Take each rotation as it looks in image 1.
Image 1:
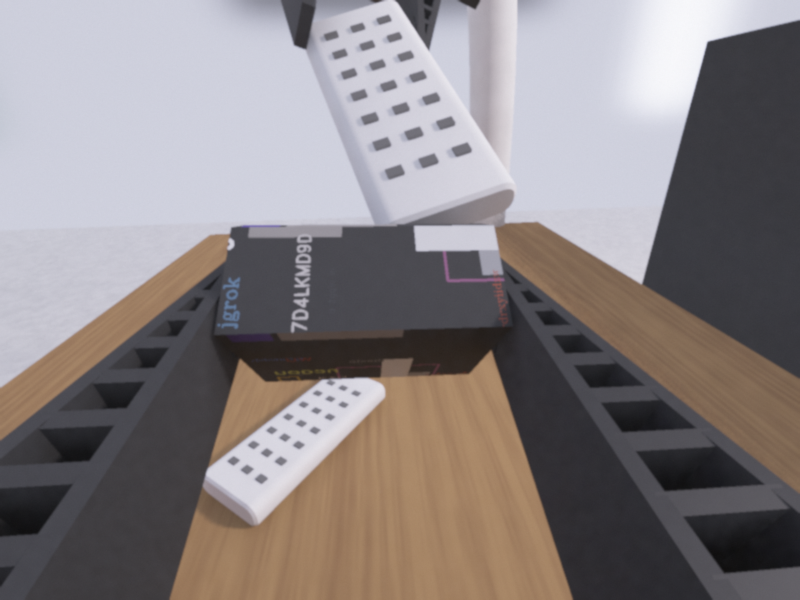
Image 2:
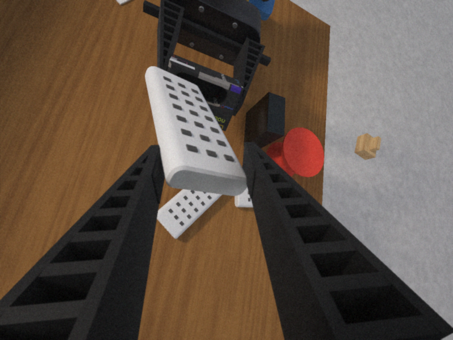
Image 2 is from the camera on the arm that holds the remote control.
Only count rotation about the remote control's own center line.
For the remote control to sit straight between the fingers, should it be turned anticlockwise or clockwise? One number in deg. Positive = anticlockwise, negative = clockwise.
-30
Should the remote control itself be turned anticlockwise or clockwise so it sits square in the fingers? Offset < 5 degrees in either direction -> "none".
clockwise
